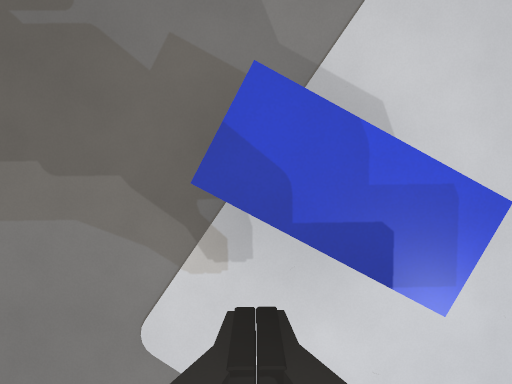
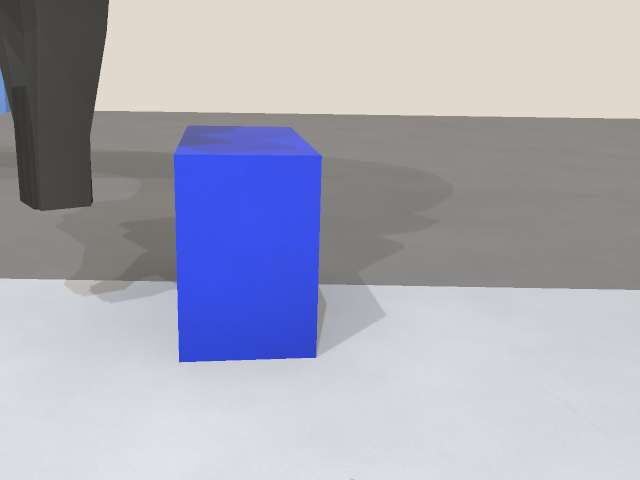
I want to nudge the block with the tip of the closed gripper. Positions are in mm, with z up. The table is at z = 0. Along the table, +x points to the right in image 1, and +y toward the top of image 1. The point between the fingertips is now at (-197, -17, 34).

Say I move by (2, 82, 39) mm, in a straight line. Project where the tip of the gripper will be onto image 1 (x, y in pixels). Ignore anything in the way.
(266, 17)

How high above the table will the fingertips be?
73 mm

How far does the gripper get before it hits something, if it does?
About 31 mm

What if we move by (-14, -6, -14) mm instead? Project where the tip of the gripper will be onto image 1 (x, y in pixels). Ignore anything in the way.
(217, 326)

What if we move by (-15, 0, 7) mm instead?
(208, 341)

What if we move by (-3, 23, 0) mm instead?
(245, 263)

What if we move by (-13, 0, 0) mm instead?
(217, 330)

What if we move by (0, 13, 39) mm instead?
(257, 365)

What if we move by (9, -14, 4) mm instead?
(285, 380)
